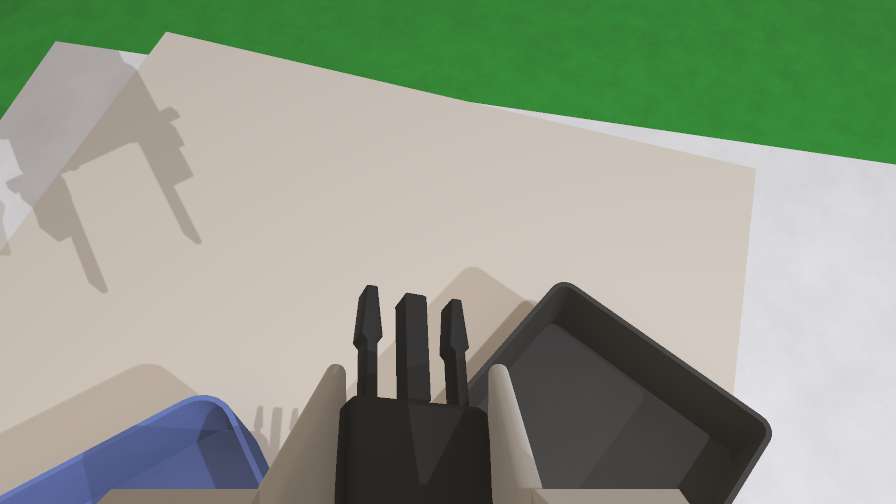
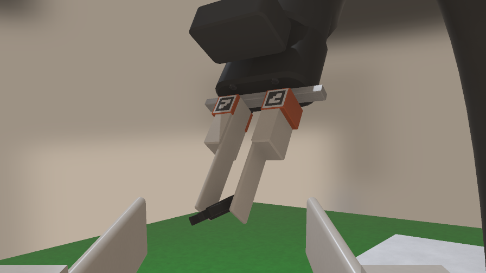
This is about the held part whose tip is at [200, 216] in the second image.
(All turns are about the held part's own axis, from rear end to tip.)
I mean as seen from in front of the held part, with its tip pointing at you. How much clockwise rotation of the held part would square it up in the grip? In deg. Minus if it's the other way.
24

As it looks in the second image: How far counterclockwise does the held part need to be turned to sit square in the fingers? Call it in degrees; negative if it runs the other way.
-24

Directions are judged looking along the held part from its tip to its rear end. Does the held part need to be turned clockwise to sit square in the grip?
Yes

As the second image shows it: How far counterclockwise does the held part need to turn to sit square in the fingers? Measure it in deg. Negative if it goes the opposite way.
-24
